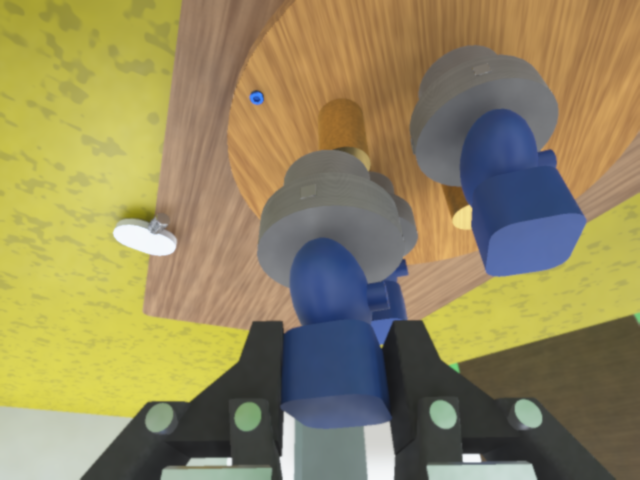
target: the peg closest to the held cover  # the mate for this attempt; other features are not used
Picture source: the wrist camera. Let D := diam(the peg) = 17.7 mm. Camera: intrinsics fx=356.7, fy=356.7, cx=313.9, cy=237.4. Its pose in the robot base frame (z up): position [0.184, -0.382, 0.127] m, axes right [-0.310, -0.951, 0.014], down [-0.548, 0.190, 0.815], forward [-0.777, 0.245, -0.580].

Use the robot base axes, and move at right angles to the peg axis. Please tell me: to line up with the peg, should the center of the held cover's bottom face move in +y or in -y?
-y

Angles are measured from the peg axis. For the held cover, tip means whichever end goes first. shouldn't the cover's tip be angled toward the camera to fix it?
yes

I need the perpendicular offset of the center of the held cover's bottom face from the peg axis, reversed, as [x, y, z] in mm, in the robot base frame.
[-1.5, -6.3, 0.0]

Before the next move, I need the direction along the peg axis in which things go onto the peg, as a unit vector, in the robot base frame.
[0.00, 0.00, -1.00]

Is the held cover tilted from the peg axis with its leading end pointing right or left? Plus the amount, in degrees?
0°

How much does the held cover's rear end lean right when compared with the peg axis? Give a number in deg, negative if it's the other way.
0

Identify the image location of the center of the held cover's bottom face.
(326, 184)

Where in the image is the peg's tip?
(344, 166)

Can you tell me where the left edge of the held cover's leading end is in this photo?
(284, 188)

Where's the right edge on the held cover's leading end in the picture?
(369, 181)

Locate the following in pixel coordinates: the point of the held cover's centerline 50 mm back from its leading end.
(334, 322)

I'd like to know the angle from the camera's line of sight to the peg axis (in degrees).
44°

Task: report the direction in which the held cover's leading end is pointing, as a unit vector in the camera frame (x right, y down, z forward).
[-0.01, -0.77, 0.64]

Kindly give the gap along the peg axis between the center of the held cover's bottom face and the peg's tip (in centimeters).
0.80 cm

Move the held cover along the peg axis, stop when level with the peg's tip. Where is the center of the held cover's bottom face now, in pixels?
(326, 167)
